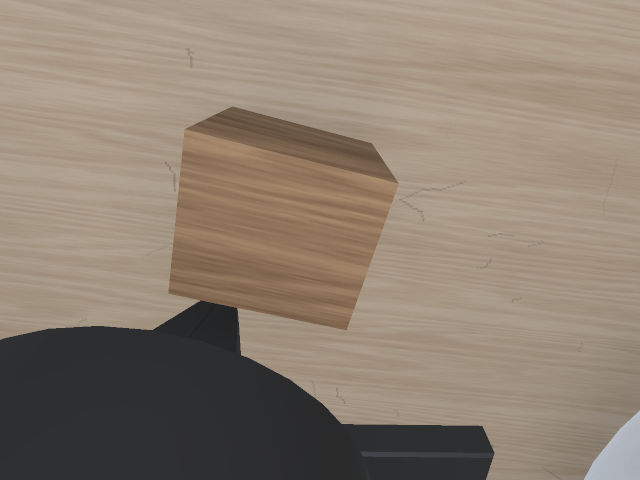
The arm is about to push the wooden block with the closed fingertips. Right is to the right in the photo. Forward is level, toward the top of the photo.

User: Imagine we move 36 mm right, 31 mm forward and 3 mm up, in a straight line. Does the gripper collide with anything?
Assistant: Yes.

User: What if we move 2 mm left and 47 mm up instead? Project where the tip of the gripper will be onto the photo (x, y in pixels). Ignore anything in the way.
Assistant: (156, 459)

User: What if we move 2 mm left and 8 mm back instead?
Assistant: (221, 330)

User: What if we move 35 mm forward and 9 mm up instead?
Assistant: (201, 211)
